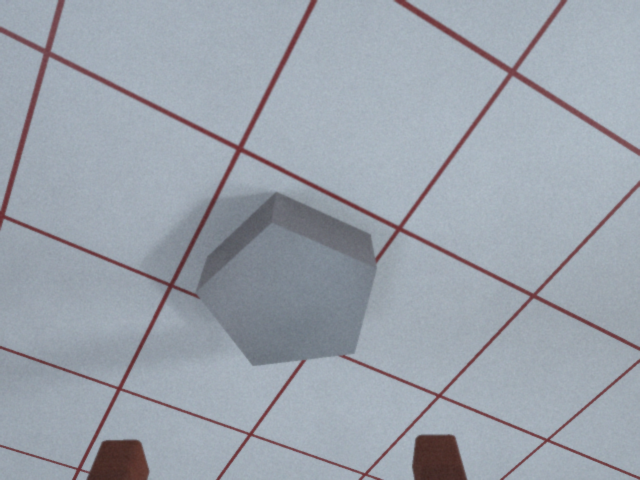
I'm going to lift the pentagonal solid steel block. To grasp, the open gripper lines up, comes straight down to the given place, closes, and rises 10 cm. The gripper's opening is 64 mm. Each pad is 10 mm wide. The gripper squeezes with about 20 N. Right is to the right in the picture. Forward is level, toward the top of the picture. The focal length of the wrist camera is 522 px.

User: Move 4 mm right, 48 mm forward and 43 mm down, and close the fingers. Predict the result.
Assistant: A finger catches its edge, and pushes it aside.

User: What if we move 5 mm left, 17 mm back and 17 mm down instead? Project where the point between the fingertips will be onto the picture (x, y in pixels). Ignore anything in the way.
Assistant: (266, 440)
